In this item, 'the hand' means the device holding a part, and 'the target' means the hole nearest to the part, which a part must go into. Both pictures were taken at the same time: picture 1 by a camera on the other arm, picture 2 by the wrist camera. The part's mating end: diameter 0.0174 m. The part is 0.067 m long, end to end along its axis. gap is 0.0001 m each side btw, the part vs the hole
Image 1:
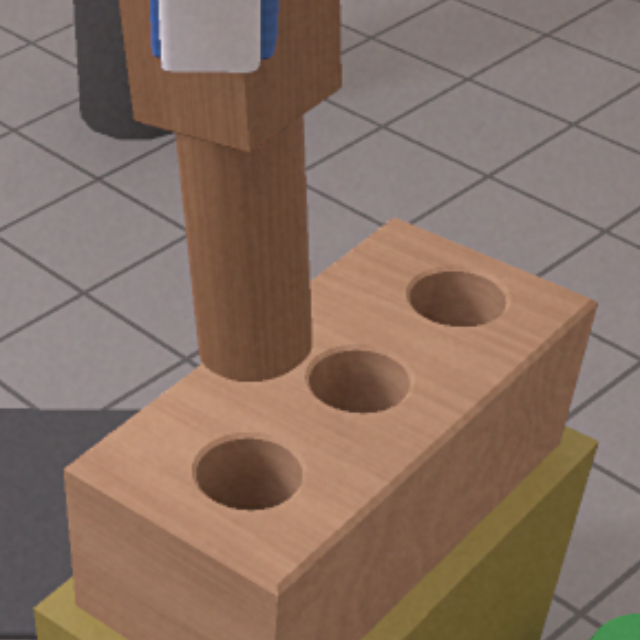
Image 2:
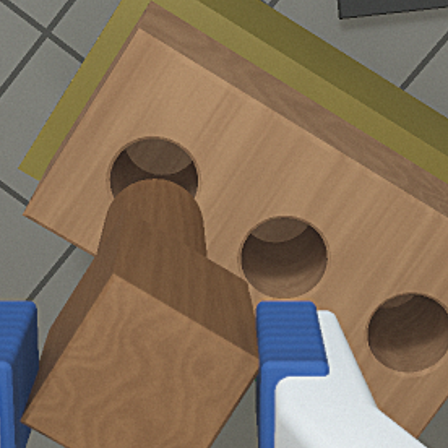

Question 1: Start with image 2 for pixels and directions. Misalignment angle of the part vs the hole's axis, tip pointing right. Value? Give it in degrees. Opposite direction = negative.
-1
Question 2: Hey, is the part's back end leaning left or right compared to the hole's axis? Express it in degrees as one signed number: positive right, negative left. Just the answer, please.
+1
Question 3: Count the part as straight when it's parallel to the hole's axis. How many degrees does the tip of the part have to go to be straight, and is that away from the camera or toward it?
6°, toward the camera
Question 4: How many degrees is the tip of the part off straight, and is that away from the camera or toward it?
6°, away from the camera
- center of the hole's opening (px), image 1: x=249, y=470
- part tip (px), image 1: x=255, y=352
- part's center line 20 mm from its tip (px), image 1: x=247, y=236
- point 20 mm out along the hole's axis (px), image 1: x=253, y=374
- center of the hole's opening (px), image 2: x=153, y=182
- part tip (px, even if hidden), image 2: x=154, y=225
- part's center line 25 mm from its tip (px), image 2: x=151, y=270
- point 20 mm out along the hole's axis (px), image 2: x=146, y=219
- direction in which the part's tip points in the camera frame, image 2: [-0.04, -0.11, 0.99]
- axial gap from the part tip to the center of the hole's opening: 23 mm
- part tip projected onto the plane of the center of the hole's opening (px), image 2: x=161, y=182
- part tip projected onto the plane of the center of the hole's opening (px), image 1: x=250, y=464
